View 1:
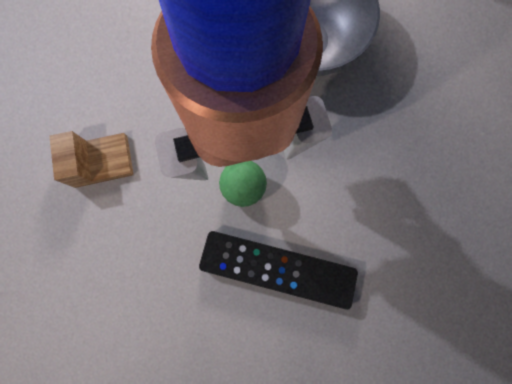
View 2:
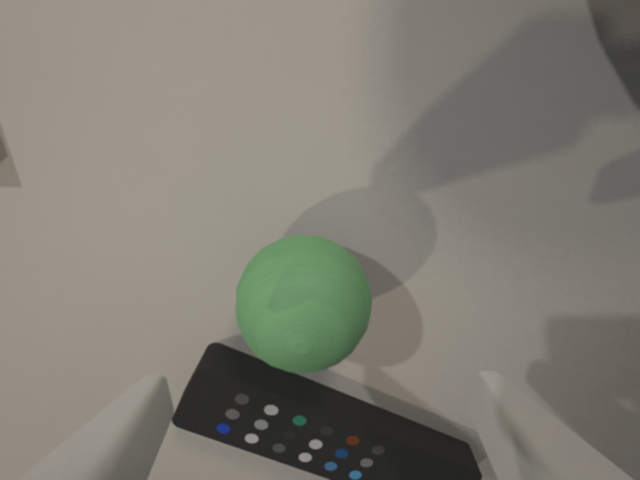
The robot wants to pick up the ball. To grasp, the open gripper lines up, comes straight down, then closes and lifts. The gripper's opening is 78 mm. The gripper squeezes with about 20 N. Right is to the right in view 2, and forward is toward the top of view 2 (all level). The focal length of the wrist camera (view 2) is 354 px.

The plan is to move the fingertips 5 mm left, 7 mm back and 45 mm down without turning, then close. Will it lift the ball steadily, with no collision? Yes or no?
Yes

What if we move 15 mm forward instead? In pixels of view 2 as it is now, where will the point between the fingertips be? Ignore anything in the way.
[321, 345]

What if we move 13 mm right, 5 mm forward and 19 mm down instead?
[364, 329]

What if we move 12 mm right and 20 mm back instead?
[362, 443]

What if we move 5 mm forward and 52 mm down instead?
[319, 275]
